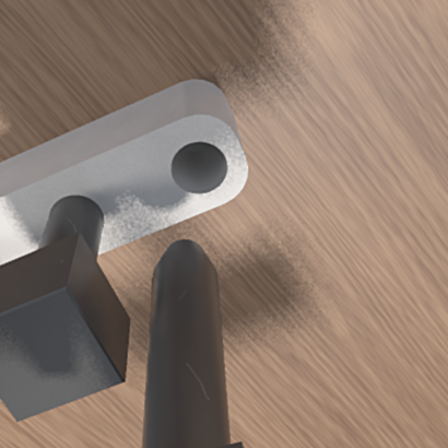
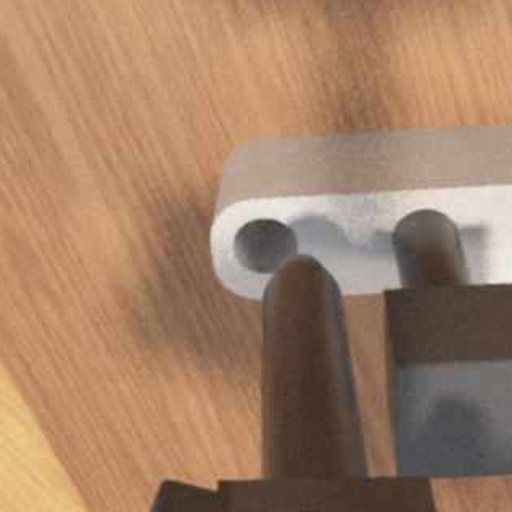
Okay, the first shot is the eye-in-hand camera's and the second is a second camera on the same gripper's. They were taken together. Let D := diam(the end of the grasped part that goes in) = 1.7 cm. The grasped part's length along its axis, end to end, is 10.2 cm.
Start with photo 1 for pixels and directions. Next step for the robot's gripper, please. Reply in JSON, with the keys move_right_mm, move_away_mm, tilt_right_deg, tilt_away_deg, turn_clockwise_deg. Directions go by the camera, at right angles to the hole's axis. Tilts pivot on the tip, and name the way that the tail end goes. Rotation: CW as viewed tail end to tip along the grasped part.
{"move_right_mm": 5.9, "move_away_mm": -12.9, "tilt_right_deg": 1, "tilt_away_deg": -4, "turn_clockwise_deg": 0}
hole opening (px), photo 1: [199, 168]
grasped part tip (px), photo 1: [184, 255]
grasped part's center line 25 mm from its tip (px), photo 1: [185, 316]
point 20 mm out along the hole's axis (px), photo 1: [202, 197]
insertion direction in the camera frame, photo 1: [-0.01, -0.41, 0.91]
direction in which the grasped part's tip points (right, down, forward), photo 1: [0.01, -0.47, 0.88]
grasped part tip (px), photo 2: [300, 274]
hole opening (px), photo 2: [265, 246]
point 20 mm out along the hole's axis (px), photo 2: [261, 291]
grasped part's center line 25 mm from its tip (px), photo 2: [305, 339]
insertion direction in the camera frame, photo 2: [-0.01, -0.41, 0.91]
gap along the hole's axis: 29.0 mm
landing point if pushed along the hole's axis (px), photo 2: [300, 210]
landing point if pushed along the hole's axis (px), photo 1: [182, 207]

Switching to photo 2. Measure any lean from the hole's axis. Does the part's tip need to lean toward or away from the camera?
It needs to lean toward the camera.

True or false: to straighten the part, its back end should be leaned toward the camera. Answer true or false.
false
